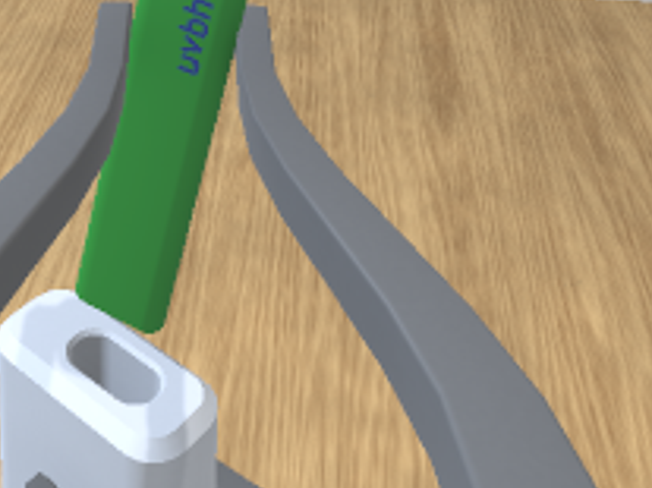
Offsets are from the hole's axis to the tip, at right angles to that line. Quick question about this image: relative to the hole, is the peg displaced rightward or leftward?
It's displaced rightward.
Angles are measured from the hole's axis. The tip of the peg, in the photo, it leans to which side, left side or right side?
left
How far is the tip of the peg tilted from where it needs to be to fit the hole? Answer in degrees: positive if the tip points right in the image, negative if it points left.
-10°
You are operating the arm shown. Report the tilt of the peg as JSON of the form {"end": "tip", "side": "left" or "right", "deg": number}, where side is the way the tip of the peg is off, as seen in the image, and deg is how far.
{"end": "tip", "side": "left", "deg": 10}
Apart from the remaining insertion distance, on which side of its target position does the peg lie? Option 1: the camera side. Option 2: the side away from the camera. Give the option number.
1
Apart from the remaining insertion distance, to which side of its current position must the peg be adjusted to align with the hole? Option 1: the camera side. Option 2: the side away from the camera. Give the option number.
2
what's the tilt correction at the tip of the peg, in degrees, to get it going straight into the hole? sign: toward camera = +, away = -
+4°
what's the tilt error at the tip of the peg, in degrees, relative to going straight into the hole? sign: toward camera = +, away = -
-4°
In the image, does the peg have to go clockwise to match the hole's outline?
Yes.
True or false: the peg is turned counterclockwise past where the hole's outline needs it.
True
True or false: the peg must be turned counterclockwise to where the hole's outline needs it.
False
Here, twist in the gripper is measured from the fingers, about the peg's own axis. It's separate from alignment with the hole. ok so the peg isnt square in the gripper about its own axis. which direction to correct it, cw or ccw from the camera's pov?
ccw
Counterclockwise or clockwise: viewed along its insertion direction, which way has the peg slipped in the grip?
It has slipped clockwise in the grip.
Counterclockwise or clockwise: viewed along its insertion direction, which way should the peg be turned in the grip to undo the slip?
It should be turned counterclockwise in the grip.
